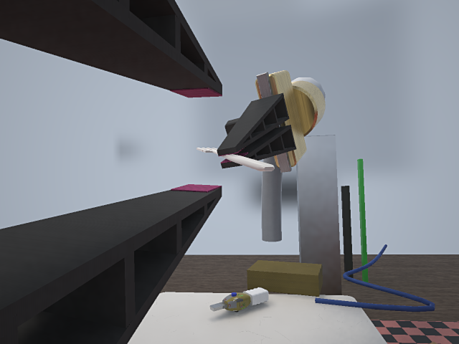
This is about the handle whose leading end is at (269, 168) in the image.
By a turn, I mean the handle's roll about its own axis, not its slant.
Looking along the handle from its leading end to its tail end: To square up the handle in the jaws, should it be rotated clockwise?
no
